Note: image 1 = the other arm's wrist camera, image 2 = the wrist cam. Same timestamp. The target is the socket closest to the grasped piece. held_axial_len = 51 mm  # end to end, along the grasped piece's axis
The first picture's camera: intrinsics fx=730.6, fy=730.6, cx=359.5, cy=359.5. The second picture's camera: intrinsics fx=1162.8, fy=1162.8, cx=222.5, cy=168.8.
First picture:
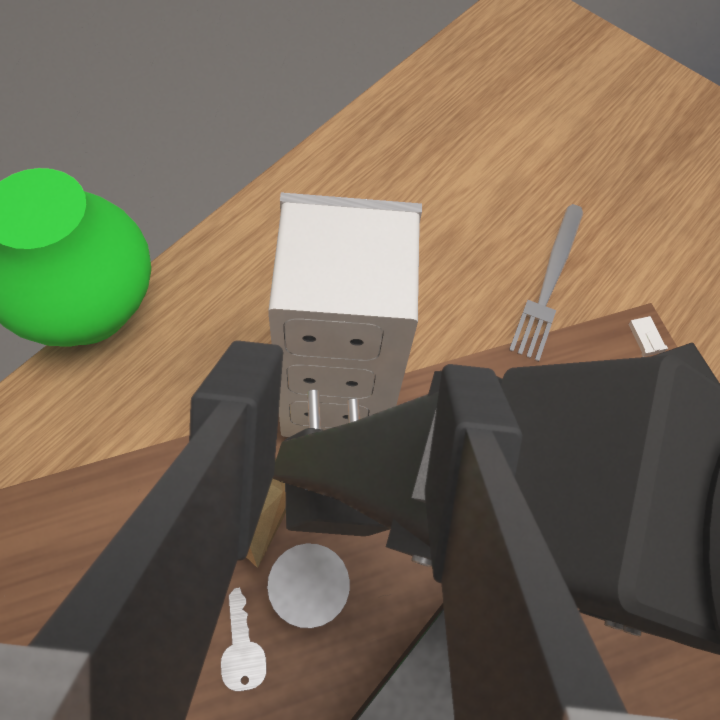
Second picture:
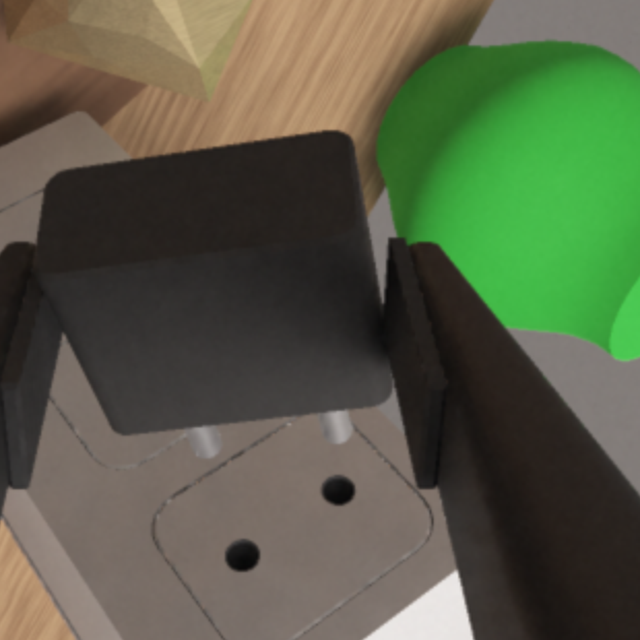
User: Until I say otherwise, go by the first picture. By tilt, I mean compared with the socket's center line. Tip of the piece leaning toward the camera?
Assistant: Yes

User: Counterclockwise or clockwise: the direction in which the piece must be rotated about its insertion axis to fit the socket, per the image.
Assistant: counterclockwise

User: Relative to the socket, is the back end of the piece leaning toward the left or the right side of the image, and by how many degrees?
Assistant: Toward the right side, 7.0 degrees

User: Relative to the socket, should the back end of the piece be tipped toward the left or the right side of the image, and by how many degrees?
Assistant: Toward the left side, 7.0 degrees

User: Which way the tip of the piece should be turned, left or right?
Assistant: It should be turned to the right.

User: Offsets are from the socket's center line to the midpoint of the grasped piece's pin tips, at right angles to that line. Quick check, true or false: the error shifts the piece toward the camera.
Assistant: False

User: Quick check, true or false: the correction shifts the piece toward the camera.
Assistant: True

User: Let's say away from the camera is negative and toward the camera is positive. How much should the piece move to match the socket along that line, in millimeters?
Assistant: +0.7 mm

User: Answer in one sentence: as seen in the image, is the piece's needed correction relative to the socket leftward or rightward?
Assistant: Its needed correction is leftward.

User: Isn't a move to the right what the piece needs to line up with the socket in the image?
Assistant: No
